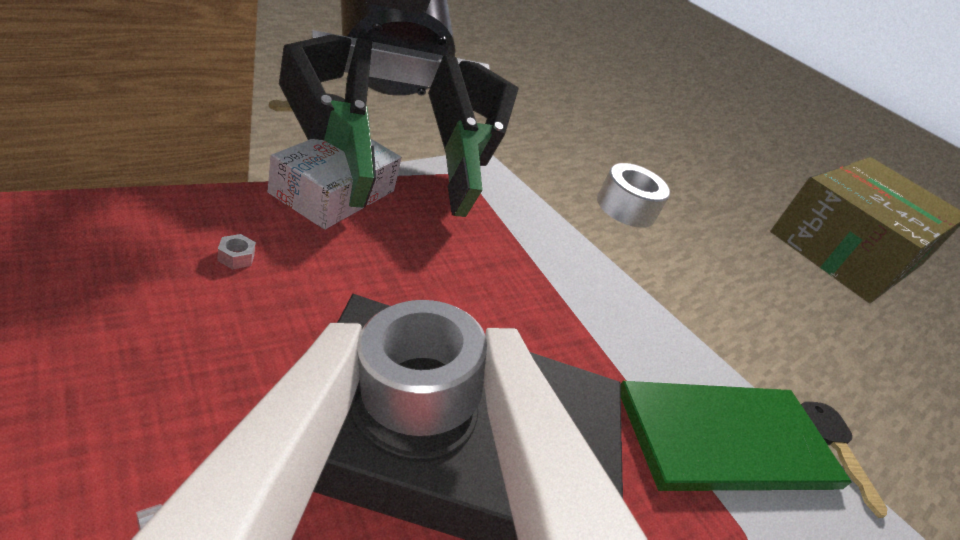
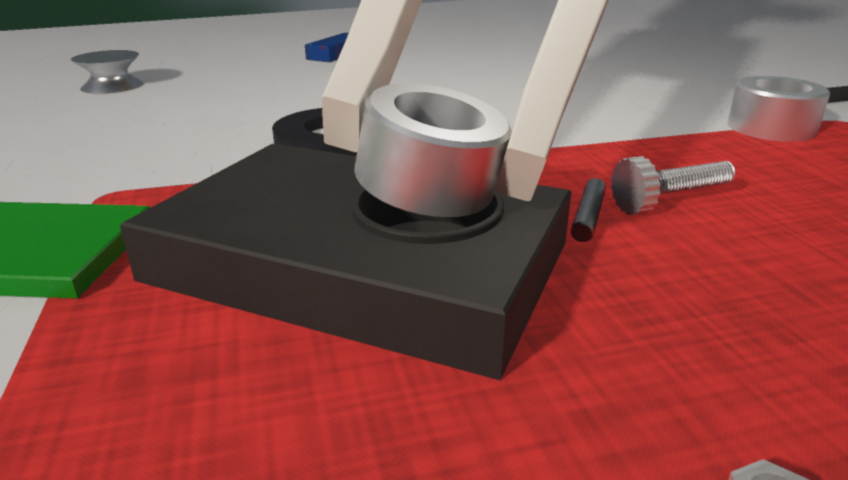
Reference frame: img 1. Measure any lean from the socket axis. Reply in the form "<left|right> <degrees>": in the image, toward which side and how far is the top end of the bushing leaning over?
left 12
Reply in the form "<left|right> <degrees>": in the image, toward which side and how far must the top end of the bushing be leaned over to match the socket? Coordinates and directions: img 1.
right 12
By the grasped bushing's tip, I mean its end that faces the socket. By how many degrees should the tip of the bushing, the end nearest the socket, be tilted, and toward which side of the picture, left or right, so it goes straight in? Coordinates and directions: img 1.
12° to the left
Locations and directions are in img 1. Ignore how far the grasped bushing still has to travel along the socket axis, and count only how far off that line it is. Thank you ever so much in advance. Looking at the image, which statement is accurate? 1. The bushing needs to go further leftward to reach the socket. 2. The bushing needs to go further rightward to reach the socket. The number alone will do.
1
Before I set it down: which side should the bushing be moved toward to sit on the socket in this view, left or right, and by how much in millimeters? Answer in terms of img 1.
Left, 0.6 millimeters
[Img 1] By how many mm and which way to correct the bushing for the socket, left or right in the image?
0.6 mm left
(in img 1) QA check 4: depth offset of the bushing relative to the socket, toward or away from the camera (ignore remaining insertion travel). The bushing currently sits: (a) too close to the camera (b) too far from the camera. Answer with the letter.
b
